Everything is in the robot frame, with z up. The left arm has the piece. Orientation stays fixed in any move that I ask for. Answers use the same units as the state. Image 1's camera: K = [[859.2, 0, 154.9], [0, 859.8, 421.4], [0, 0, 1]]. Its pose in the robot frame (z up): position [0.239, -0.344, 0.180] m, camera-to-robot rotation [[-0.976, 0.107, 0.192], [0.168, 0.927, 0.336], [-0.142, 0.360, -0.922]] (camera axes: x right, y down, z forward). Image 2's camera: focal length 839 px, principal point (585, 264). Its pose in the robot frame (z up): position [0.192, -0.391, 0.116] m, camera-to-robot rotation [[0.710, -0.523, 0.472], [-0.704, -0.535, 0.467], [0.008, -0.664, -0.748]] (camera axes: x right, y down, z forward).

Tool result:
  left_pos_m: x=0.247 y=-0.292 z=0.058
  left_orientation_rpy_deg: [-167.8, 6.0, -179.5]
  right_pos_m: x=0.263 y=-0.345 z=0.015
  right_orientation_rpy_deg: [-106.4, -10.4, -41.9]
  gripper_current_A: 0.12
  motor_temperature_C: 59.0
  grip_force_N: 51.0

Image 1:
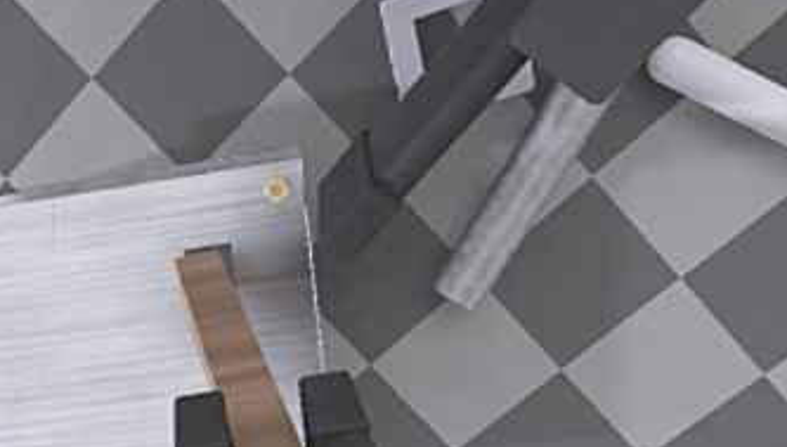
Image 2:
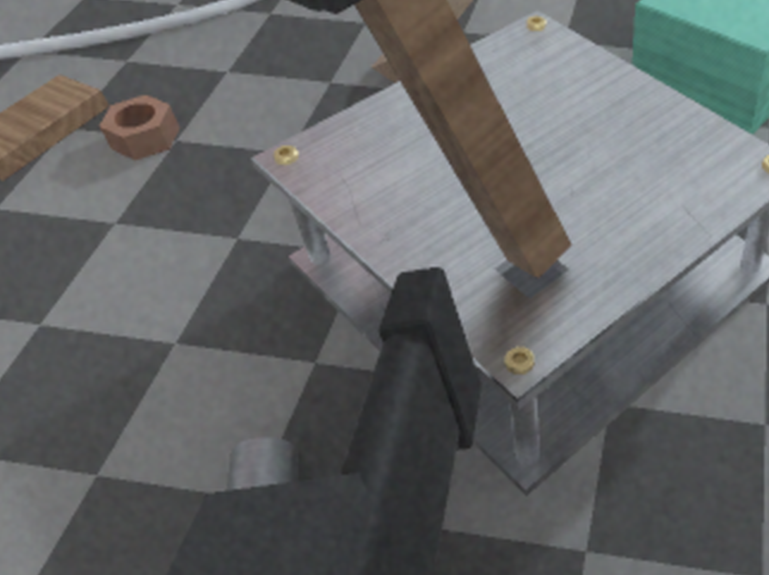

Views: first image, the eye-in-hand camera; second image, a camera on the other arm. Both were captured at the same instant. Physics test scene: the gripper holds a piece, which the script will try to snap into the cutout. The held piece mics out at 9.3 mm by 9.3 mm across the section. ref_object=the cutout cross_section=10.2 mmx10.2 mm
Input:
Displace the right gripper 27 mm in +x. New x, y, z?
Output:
x=0.290 y=-0.345 z=0.015
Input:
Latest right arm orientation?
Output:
[-106.4, -10.4, -41.9]
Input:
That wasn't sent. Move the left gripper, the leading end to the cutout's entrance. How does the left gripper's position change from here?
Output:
x=-0.002 y=0.000 z=-0.002
